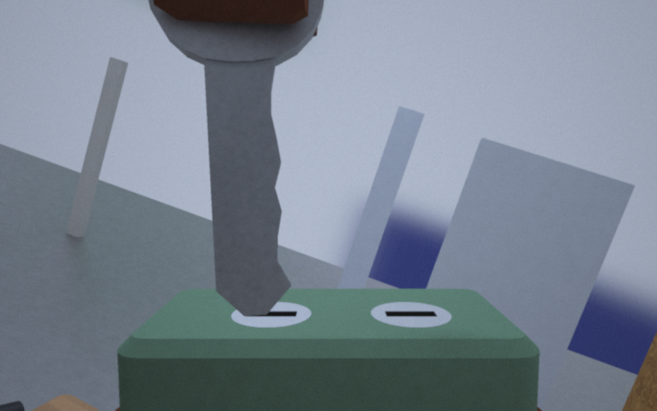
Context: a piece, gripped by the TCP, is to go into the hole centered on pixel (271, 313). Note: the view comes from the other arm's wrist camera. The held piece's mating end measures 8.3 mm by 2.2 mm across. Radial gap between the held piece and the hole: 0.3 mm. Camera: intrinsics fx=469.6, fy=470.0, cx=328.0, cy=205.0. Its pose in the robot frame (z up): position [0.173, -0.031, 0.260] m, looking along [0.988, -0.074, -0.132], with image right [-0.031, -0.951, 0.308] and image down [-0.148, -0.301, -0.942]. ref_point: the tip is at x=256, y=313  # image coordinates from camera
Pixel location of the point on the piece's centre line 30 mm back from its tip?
x=241, y=52
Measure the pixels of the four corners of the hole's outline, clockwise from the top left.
x=248, y=311, x=297, y=311, x=296, y=316, x=245, y=316
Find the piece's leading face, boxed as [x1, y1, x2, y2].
[244, 310, 267, 316]
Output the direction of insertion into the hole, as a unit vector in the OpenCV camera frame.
[0.00, 1.00, 0.09]
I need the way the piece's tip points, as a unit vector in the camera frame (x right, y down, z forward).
[0.06, 1.00, -0.02]
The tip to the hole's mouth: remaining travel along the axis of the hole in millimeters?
10.1 mm
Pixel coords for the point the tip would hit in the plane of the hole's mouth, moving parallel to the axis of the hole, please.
x=257, y=398
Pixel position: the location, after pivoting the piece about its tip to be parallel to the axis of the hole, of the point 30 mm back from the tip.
x=252, y=42
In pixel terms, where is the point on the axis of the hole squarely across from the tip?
x=271, y=258
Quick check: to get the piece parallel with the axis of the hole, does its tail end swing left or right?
right
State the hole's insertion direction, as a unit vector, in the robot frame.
[-0.06, -0.31, -0.95]
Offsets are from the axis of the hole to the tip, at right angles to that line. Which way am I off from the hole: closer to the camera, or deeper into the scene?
Closer to the camera.
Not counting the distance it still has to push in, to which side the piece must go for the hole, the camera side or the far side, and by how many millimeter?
To the far side, 30.5 mm.
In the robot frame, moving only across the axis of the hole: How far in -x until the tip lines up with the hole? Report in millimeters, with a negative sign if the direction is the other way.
-30.5
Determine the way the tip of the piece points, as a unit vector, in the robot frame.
[-0.17, -0.35, -0.92]
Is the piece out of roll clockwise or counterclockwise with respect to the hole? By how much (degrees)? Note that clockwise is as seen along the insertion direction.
counterclockwise, 6°
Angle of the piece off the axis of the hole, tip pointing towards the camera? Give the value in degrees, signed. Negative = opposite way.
7
